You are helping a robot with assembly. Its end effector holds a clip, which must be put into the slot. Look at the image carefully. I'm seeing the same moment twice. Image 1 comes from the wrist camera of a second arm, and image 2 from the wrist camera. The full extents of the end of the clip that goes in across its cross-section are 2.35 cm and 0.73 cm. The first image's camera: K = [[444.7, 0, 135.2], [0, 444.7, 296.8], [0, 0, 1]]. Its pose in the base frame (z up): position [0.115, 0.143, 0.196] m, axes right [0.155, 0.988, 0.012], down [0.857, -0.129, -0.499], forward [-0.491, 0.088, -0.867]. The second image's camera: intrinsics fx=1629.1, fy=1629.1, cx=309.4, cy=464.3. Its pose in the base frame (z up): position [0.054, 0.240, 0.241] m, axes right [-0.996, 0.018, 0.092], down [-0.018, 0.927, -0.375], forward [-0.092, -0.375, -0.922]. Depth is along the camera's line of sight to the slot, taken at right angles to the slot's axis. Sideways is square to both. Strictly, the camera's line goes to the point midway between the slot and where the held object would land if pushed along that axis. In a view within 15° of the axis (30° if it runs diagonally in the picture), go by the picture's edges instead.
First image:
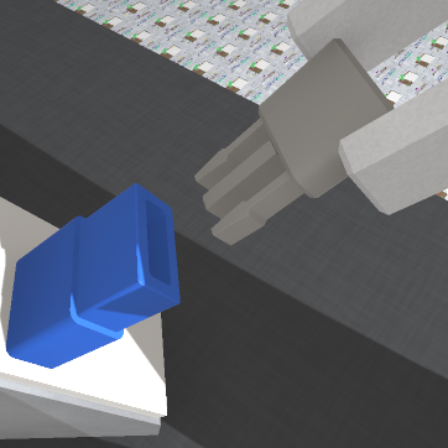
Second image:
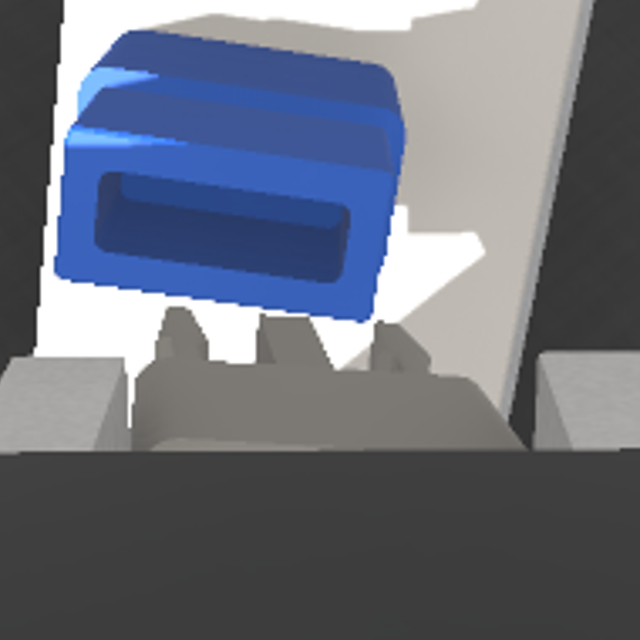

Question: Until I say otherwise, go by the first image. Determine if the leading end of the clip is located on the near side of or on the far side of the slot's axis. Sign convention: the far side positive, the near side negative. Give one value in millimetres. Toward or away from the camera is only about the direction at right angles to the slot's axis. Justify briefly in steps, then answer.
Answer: The first image: tip at (212, 209), slot at (157, 240)
The second image: tip at (279, 353), slot at (221, 227)
Let g be the gap along the axis, d the offset away from the first image's camera, and s the offset downward in the first image
s ≈ 0.2 mm
In the first image it looks 16.0 mm out along the axis: 0.86 g + 0.51 d = 16.0
In the second image it looks 7.8 mm across the axis (right is positive): 0.78 d - 0.63 s = 7.8
Solving: g = 12.6 mm, d = 10.2 mm
=> 10.2
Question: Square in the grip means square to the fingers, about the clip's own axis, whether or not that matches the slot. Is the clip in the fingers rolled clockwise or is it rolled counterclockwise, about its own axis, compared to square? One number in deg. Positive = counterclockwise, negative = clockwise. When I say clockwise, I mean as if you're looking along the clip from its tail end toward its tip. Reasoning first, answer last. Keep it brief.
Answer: Across its tip, its midline runs from (203, 181) to (222, 240)
Square in the fingers, that would run from (200, 179) to (225, 242)
So it's rolled about 6° clockwise
=> -6
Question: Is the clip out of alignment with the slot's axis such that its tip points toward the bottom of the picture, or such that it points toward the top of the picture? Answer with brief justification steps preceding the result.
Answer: Tip at (212, 209)
30 mm back along its center line: (316, 126)
If it were straight, that would be at (325, 142)
The difference has a component of 18.9 px toward the top of the picture
At about 4.63 px/mm, that's 18.9 / 4.63 = 4.1 mm
Its tail end leans asin(4.1 / 30) = 8° that way, so its tip points toward the bottom of the picture
=> down
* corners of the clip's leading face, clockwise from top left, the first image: (194, 175), (211, 187), (231, 245), (213, 235)
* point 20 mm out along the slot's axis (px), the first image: (223, 202)
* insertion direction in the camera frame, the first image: [-0.72, 0.37, 0.60]
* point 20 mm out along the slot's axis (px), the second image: (207, 286)
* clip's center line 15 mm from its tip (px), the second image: (298, 402)
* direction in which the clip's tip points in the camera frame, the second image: [-0.12, -0.33, 0.94]
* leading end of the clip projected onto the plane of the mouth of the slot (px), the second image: (283, 312)
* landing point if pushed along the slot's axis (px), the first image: (174, 231)
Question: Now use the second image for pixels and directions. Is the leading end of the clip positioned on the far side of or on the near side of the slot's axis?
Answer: far side
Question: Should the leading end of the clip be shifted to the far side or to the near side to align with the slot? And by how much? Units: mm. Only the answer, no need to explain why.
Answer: 7.3 mm to the near side
